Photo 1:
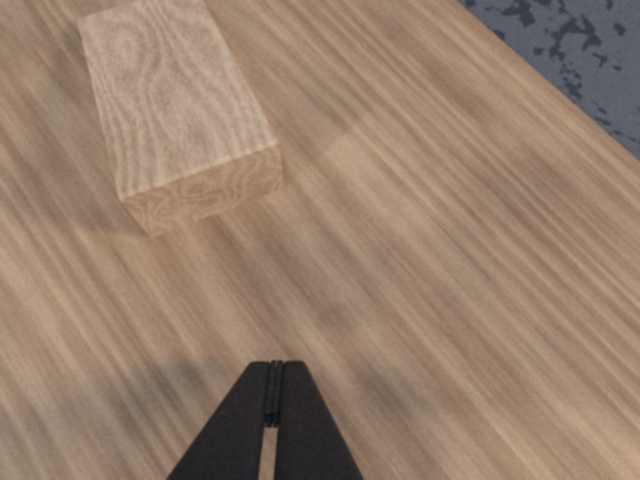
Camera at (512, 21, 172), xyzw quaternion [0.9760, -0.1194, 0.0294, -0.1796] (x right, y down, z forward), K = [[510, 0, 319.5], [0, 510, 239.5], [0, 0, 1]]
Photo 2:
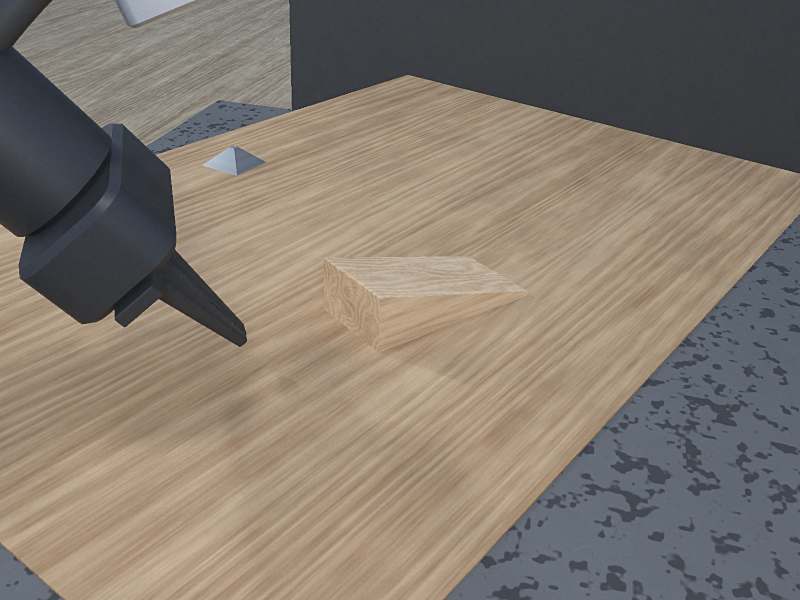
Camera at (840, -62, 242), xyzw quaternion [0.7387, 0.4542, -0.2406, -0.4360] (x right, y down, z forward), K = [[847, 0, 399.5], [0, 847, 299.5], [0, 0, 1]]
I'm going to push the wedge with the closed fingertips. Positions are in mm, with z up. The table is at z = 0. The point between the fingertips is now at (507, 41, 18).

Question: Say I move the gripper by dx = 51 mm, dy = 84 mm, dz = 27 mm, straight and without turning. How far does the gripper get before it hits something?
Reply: All the way

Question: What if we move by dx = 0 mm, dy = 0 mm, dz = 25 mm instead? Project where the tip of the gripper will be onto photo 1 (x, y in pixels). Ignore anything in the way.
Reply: (270, 354)
